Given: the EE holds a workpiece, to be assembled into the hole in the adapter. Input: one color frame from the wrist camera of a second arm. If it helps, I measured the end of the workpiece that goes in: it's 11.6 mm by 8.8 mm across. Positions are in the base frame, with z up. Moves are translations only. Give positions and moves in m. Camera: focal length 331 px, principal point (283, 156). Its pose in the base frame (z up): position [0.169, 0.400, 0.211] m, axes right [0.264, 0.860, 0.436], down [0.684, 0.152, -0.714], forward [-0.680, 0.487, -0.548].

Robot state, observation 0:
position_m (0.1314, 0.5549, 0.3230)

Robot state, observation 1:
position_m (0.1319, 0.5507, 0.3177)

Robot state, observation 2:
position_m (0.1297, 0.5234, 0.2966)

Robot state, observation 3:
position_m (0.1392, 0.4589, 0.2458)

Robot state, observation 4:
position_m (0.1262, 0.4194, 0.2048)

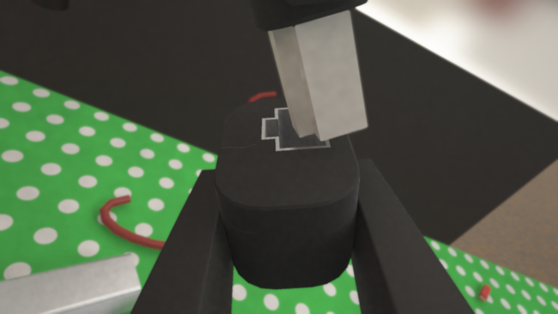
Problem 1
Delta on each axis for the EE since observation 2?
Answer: (-0.0035, -0.1040, -0.0918)
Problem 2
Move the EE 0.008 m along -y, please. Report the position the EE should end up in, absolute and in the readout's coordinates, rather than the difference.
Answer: (0.1262, 0.4114, 0.2048)
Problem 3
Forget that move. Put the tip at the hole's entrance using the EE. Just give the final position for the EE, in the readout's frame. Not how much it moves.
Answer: (0.1214, 0.4183, 0.1998)
